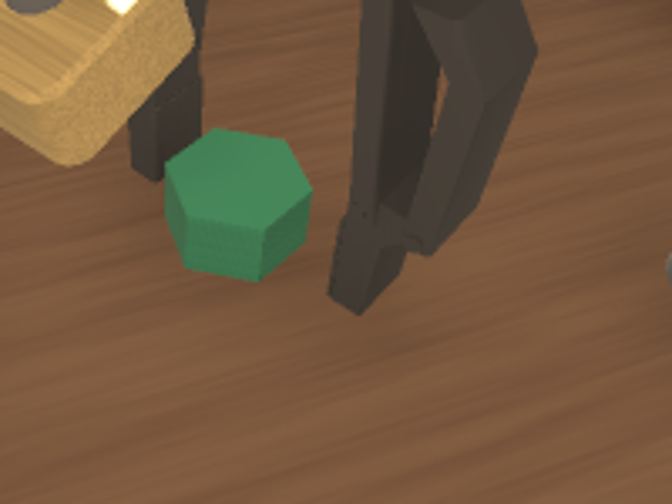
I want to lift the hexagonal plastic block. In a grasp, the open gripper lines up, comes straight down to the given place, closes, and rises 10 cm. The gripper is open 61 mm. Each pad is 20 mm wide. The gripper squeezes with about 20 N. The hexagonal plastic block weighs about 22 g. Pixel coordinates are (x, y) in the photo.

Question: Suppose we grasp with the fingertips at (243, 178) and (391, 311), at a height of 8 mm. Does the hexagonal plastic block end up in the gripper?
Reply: No.
